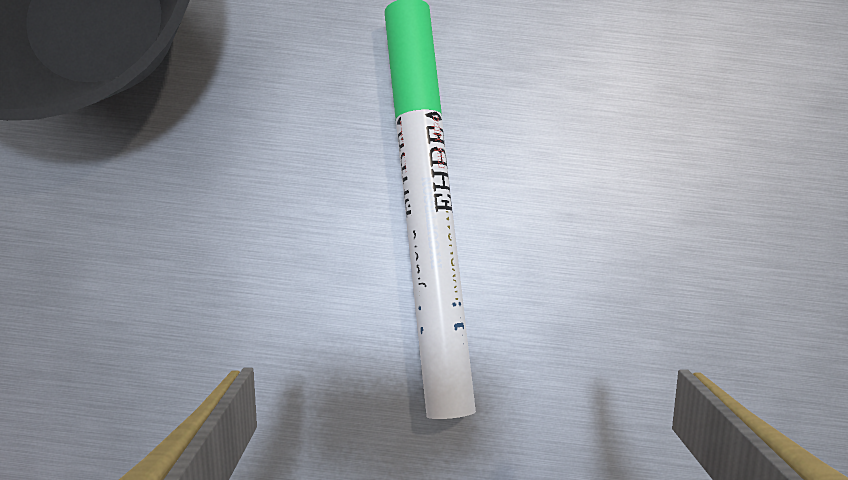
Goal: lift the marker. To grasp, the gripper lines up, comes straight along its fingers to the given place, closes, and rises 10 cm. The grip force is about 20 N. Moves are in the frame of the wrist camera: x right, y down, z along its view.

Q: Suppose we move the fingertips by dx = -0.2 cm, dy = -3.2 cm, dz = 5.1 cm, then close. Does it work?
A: No.

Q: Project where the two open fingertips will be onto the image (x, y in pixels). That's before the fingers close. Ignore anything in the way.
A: (298, 251) and (597, 252)

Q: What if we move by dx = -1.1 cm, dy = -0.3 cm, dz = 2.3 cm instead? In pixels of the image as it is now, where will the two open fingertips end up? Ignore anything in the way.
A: (238, 360) and (594, 362)

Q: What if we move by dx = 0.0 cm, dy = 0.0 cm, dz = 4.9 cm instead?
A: (302, 353) and (605, 355)
